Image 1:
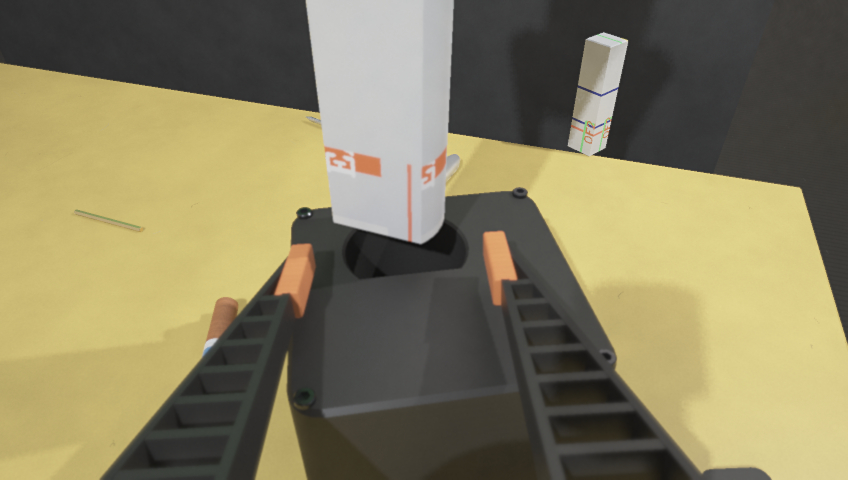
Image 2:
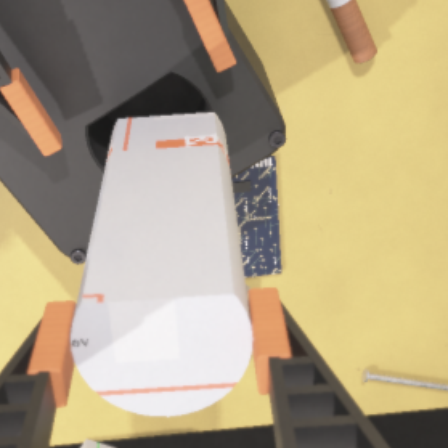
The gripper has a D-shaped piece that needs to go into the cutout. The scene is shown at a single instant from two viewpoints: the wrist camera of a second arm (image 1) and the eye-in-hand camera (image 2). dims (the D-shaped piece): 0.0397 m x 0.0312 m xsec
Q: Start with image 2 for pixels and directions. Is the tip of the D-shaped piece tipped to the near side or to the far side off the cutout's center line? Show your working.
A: If it were straight, the D-shaped piece would be seen about 24° from end-on
It's seen about 20° from end-on
Its tail end leans 24 - 20 = 4° to the near side, so its tip points to the far side
So: far side
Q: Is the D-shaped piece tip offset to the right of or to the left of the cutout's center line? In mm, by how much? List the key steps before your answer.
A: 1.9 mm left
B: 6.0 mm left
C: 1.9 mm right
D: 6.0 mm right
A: Tip at (169, 147), cutout at (151, 132)
Gap along the axis ≈ 14.4 mm
Pushed straight in, it lands at (167, 131)
Its miss has a component of 16.8 px right
Scale that way ≈ 2.8 px/mm
Offset = 16.8 / 2.8 = 6.0 mm
So: D
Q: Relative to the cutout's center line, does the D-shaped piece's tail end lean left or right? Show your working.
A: Tip at (169, 147)
50 mm back along its center line: (166, 206)
If it were straight, that would be at (174, 216)
The difference has a component of 6.9 px left
At about 3.4 px/mm, that's 6.9 / 3.4 = 2.0 mm
Its tail end leans asin(2.0 / 50) = 2° that way, so its tip points right
So: left
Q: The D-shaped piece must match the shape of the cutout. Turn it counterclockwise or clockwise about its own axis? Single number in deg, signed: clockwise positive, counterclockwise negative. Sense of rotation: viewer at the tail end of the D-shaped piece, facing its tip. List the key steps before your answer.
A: Across its tip, its midline runs from (111, 151) to (226, 143)
Matched to the cutout, that would run from (121, 176) to (218, 117)
So it's rolled about 28° clockwise
So: -28
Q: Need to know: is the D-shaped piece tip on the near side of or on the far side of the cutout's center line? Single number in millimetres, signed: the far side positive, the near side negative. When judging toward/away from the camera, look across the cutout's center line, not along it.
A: -0.3
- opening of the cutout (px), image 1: (405, 247)
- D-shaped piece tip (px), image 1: (388, 212)
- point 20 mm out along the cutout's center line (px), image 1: (404, 203)
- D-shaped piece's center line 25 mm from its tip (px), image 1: (386, 154)
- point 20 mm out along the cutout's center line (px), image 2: (151, 156)
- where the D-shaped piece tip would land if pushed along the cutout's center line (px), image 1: (390, 244)
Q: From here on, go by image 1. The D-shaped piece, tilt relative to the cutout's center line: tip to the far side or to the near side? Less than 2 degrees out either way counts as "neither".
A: far side
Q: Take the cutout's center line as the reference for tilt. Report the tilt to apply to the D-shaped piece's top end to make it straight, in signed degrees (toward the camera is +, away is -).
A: -4°
